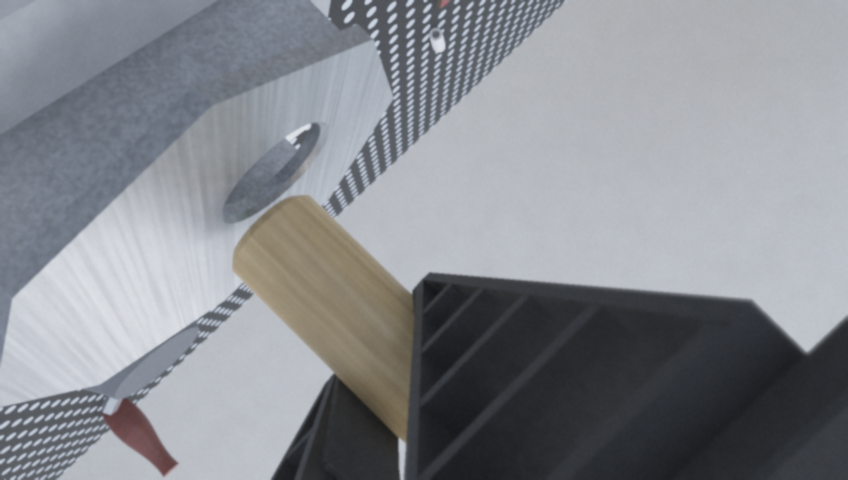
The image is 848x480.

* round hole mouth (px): x=277, y=173
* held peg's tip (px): x=266, y=227
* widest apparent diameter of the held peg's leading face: 88 px
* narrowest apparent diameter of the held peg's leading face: 23 px
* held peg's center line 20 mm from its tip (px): x=333, y=293
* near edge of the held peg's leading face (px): x=256, y=219
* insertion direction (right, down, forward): [-0.70, -0.71, 0.10]
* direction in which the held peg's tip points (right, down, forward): [-0.72, -0.69, 0.10]
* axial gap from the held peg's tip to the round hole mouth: 0.49 cm
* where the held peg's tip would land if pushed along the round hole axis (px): x=250, y=211
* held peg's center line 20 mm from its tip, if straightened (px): x=331, y=295
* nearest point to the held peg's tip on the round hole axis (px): x=293, y=190

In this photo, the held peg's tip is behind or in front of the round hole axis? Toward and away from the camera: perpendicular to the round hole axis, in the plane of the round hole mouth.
behind

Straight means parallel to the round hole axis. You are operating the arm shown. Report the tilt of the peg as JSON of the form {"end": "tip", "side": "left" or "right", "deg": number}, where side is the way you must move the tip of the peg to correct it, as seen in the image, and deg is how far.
{"end": "tip", "side": "right", "deg": 1.6}

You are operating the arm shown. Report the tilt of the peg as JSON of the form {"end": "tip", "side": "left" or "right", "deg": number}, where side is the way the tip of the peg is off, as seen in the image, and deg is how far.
{"end": "tip", "side": "left", "deg": 1.6}
